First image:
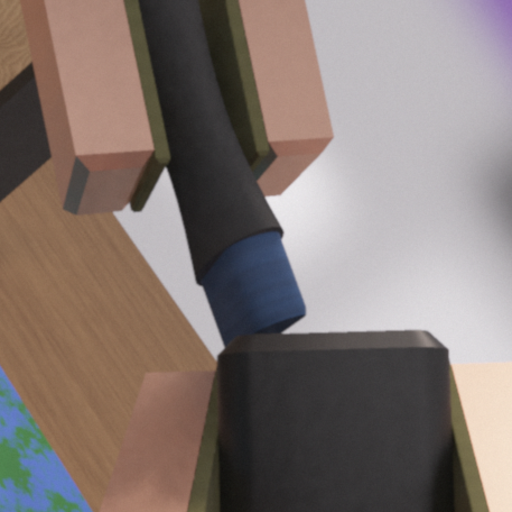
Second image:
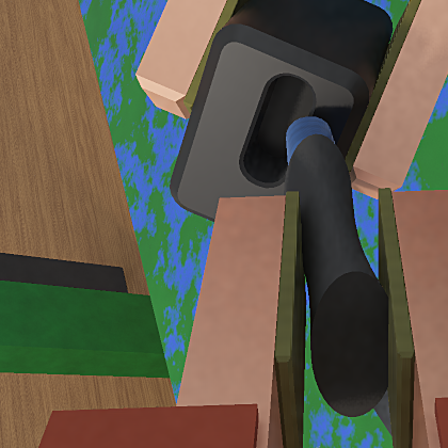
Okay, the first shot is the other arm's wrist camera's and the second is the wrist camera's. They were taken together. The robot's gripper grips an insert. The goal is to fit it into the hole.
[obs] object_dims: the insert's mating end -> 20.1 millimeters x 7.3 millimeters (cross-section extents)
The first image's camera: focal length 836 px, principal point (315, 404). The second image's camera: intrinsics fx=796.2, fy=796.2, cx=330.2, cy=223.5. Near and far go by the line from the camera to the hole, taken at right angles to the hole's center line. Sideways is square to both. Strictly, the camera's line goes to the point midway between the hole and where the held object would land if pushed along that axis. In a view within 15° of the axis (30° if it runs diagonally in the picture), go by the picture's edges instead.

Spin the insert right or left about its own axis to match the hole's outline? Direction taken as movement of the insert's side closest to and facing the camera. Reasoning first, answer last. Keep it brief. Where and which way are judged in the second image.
Across its tip, its midline runs from (289, 170) to (330, 165)
Matched to the hole, that would run from (290, 163) to (329, 173)
So it's rolled about 23° left
=> right
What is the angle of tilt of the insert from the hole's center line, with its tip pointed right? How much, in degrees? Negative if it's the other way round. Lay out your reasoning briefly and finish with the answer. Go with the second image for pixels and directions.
Tip at (309, 168)
30 mm back along its center line: (337, 281)
If it were straight, that would be at (267, 267)
The difference has a component of 69.7 px right
At about 7.41 px/mm, that's 69.7 / 7.41 = 9.4 mm
Its tail end leans asin(9.4 / 30) = 18° that way, so its tip points left
=> -18
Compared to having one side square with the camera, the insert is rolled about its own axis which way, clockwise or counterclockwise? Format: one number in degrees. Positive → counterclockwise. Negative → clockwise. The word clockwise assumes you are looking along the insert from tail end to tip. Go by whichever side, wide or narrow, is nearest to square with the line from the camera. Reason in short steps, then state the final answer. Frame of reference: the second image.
Across its tip, its midline runs from (289, 170) to (330, 165)
Square to the camera, that would run from (289, 173) to (330, 163)
So it's rolled about 9° clockwise
=> -9
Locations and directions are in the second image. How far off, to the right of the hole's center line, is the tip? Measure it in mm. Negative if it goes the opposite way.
7.5
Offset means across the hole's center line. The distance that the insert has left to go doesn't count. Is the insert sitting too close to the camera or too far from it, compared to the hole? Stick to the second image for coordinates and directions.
Too far
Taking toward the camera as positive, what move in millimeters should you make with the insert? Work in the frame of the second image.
2.2 mm
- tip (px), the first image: (265, 335)
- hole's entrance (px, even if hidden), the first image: (321, 344)
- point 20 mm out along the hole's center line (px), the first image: (317, 190)
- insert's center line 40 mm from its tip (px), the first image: (162, 50)
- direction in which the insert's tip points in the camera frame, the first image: [0.34, 0.94, -0.01]
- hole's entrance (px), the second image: (276, 133)
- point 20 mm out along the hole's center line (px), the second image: (245, 189)
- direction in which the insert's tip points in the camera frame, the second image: [-0.15, -0.57, 0.81]
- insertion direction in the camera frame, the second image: [0.17, -0.50, 0.85]
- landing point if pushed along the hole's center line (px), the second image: (311, 163)
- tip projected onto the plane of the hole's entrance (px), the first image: (266, 348)
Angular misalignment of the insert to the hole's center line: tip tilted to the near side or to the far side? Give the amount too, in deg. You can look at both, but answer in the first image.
far side, 1°
